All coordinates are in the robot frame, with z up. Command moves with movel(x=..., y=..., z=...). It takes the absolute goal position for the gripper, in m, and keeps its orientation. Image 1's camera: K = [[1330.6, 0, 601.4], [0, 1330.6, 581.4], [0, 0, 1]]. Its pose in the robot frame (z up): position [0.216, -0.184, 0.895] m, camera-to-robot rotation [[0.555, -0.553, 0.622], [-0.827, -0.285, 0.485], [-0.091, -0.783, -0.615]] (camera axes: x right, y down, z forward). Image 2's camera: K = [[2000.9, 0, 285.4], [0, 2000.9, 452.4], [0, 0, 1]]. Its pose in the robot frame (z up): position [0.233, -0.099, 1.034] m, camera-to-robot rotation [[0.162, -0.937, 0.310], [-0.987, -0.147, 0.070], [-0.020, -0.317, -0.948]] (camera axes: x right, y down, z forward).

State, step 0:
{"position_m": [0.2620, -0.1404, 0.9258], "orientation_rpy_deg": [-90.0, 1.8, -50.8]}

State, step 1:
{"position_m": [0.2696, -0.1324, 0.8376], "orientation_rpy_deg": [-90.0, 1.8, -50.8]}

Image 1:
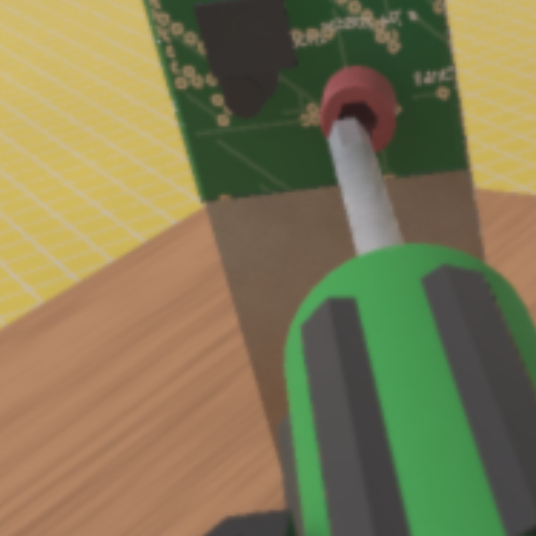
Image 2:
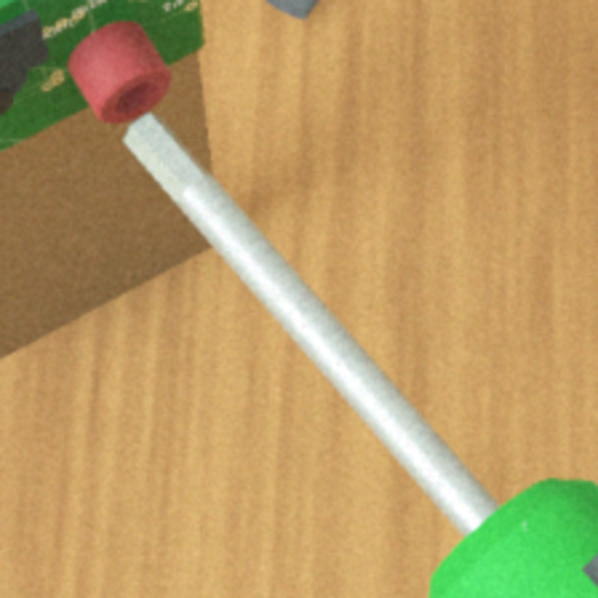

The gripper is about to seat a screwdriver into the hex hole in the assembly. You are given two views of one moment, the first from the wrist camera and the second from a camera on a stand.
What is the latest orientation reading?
[-90.0, 1.8, -50.8]
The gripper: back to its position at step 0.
movel(x=0.2620, y=-0.1404, z=0.9258)
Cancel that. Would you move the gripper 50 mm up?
movel(x=0.2696, y=-0.1324, z=0.8876)
